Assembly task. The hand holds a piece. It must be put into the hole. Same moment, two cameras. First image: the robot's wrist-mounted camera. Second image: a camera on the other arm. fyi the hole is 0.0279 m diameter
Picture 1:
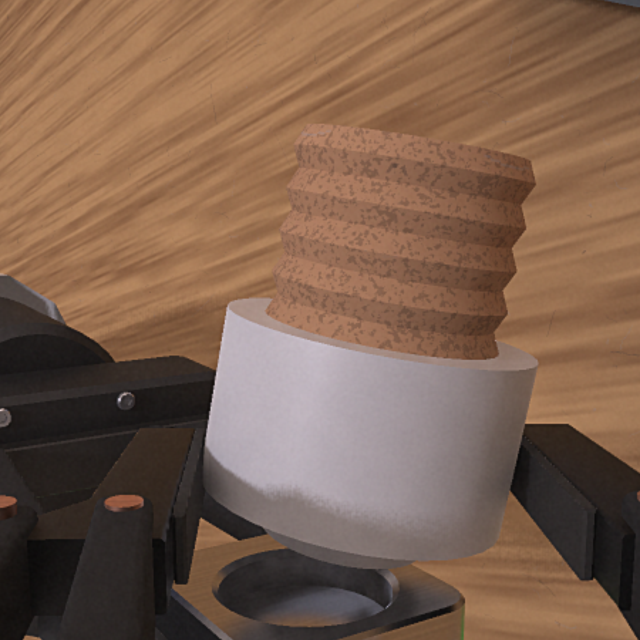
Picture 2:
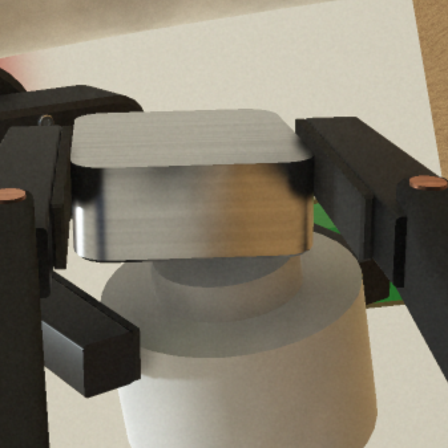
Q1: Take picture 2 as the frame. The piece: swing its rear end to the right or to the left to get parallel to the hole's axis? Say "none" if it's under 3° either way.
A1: left
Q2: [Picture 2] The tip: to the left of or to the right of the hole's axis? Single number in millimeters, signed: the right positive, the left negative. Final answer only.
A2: 7.4
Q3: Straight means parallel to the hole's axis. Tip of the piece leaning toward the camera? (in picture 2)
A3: Yes
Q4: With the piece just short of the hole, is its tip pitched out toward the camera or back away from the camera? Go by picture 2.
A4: Out toward the camera
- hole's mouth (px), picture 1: (304, 583)
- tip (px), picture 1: (340, 534)
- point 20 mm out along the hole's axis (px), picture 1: (304, 463)
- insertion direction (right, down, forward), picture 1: [0.01, 0.98, 0.18]
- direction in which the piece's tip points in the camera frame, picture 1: [-0.17, 0.97, 0.19]
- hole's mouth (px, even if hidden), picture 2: (182, 217)
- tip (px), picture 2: (222, 251)
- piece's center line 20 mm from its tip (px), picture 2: (238, 344)
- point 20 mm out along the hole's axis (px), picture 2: (183, 318)
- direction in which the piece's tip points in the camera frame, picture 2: [-0.18, -0.95, -0.27]
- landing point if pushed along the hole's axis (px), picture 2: (222, 216)
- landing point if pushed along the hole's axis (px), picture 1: (340, 572)
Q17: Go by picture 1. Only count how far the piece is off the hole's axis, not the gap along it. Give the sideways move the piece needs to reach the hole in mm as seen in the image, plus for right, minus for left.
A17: -5.8 mm
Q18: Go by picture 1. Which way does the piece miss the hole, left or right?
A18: right
